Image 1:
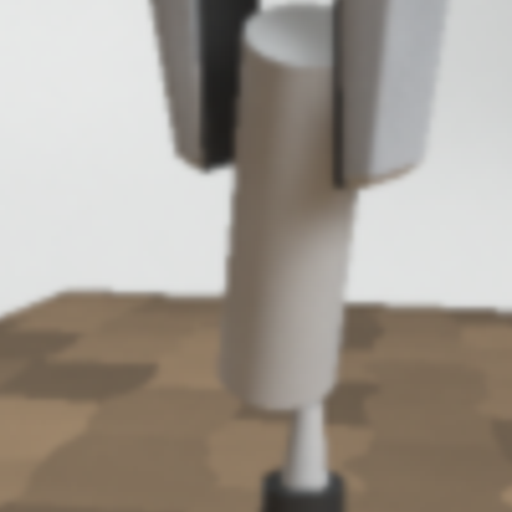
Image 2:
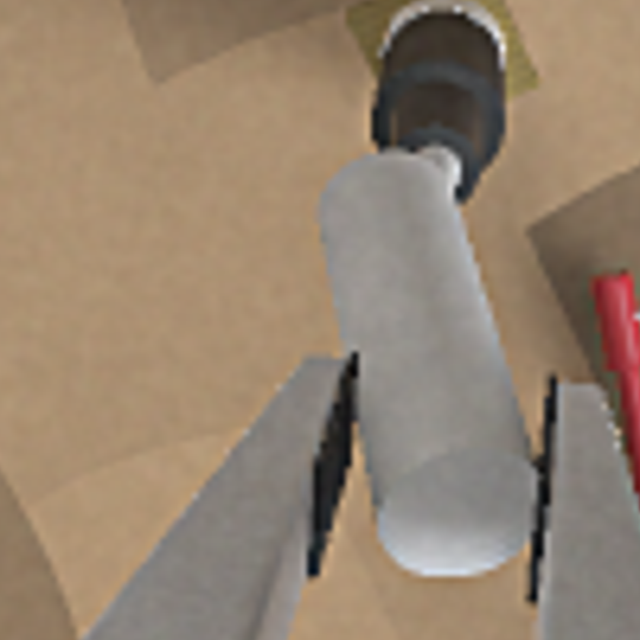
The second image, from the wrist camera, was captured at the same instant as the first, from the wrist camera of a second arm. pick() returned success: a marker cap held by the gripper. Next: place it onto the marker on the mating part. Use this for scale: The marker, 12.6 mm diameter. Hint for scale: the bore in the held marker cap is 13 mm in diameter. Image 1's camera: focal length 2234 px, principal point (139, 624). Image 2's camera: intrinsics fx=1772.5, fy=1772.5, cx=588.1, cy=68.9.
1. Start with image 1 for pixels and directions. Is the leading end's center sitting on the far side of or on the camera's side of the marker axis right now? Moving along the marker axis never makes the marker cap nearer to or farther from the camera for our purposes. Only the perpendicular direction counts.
far side

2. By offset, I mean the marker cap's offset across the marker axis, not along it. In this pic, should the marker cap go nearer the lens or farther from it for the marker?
Nearer

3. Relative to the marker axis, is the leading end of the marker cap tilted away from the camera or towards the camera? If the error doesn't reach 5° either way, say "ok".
away

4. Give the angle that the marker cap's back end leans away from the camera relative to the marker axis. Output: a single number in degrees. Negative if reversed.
-17

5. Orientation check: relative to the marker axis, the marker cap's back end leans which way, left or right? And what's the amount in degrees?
right, 3°

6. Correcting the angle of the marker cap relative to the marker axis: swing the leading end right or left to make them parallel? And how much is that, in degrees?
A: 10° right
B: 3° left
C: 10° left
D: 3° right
D

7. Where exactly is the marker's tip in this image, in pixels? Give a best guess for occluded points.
(307, 403)

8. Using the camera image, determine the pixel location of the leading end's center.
(276, 375)

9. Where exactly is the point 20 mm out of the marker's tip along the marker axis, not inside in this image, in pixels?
(313, 256)

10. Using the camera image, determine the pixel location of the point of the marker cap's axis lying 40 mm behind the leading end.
(303, 108)

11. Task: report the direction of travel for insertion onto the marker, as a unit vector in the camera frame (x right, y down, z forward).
[-0.01, 0.90, 0.43]

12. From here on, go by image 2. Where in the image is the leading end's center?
(385, 207)

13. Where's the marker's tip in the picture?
(431, 202)

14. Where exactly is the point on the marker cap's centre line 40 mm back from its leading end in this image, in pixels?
(445, 441)

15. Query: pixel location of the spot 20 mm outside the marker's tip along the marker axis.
(426, 271)

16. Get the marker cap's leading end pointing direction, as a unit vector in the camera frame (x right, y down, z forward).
[-0.24, -0.50, 0.83]

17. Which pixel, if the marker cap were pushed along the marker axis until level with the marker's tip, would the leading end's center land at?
(386, 198)

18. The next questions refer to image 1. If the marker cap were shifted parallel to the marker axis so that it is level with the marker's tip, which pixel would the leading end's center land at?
(275, 394)

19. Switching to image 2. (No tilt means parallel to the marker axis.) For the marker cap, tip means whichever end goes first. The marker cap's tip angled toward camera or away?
toward
